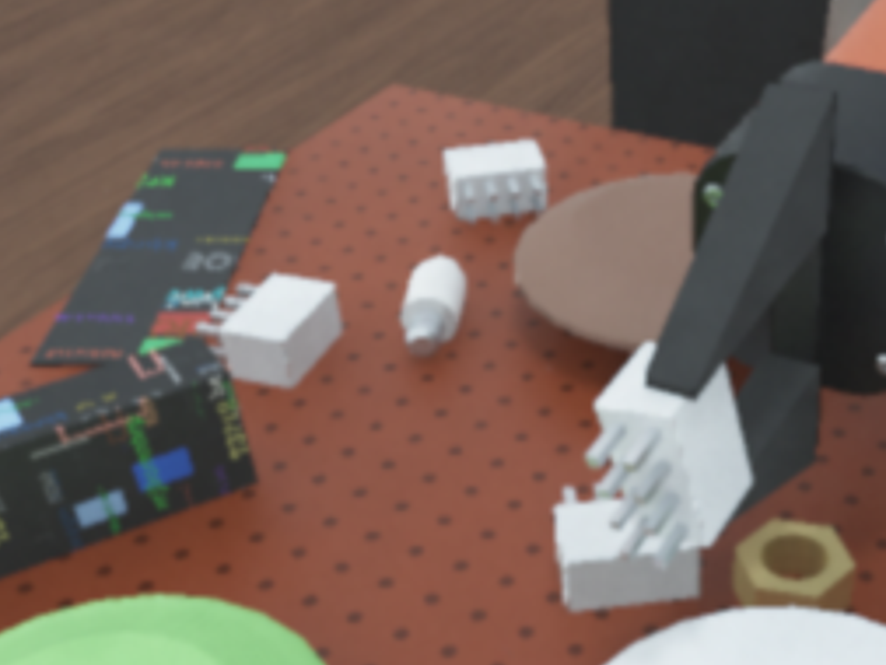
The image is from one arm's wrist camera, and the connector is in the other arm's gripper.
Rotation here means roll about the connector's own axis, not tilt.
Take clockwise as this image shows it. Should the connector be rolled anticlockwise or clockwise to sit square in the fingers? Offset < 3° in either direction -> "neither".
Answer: Clockwise

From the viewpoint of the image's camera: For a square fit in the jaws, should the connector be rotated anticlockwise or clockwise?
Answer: Clockwise

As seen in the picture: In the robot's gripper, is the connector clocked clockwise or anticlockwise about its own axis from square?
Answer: Anticlockwise

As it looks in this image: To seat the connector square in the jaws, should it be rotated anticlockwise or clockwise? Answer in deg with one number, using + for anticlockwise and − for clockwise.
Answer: -12
